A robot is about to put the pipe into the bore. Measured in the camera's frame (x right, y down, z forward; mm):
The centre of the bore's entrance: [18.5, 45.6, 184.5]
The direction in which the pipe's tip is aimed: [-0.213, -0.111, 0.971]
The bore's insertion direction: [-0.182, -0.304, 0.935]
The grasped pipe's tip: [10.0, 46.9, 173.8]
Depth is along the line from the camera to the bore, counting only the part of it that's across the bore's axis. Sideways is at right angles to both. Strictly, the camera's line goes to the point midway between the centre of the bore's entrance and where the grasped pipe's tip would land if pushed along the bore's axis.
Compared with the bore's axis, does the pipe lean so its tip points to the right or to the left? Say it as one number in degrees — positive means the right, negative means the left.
-6.2
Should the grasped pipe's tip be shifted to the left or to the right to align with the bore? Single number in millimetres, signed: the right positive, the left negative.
9
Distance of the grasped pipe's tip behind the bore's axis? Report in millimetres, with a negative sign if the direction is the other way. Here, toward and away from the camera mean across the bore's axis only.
-6
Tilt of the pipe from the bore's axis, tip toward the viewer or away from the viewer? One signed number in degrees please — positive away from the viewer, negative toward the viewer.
9.6
